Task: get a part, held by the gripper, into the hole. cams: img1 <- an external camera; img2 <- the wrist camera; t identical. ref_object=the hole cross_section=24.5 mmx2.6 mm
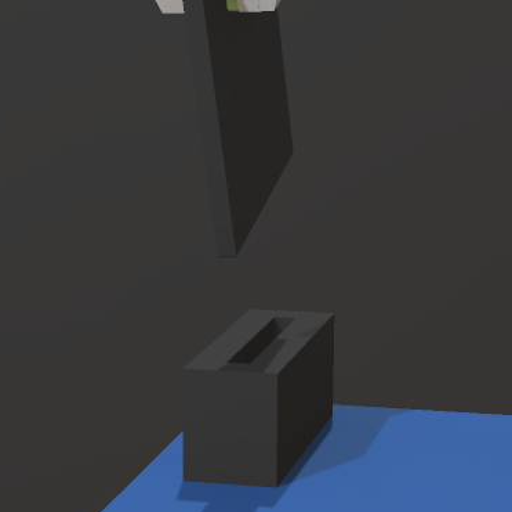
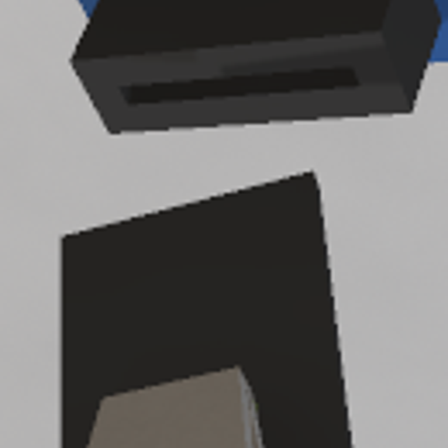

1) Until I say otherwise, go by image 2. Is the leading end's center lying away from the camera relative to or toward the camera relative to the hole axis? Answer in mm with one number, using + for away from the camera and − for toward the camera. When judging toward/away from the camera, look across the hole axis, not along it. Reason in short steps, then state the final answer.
Image 2: leading end at [187, 210], hole at [235, 86]
Image 1: leading end at [257, 204], hole at [262, 339]
Let g be the gap along the axis, d the offset away from image 2's camera, and s the offset to the right in image 2
s ≈ 0.1 mm
In image 2 it looks 11.9 mm out along the axis: 0.75 g + 0.66 d = 11.9
In image 1 it looks 14.9 mm out along the axis: 0.98 g + 0.16 d - 0.14 s = 14.9
Solving: g = 15.1 mm, d = 0.9 mm
Final answer: +0.9
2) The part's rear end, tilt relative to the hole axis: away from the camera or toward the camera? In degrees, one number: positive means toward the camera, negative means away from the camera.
+10
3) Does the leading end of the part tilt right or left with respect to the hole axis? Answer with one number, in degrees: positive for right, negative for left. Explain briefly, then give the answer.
Leading end at [187, 210]
10 mm back along its center line: [192, 291]
If it were straight, that would be at [154, 293]
The difference has a component of 34.3 px right
At about 11.36 px/mm, that's 34.3 / 11.36 = 3.0 mm
Its rear end leans asin(3.0 / 10) = 17° that way, so its leading end points left
Final answer: -17
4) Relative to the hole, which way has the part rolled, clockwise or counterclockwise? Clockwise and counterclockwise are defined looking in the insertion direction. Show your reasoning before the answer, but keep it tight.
Across its leading end, its midline runs from [64, 242] to [316, 176]
Matched to the hole, that would run from [67, 247] to [313, 170]
So it's rolled about 4° clockwise
Final answer: Clockwise
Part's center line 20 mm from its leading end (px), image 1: [236, 35]
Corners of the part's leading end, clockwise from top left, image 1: [275, 153], [293, 154], [236, 258], [217, 258]
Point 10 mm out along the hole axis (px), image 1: [263, 250]
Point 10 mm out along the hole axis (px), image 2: [204, 162]
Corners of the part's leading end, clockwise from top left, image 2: [60, 234], [313, 168], [319, 184], [68, 249]
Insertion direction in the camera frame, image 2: [0.35, -0.78, 0.51]
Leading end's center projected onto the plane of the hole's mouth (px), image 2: [233, 93]
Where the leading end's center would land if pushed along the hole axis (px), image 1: [255, 337]
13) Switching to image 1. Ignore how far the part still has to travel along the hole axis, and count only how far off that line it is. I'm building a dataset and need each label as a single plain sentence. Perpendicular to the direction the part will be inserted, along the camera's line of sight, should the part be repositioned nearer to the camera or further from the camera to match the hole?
It should be repositioned nearer to the camera.
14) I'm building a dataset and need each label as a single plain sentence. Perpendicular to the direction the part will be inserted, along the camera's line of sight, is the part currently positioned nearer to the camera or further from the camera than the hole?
It is positioned further from the camera.
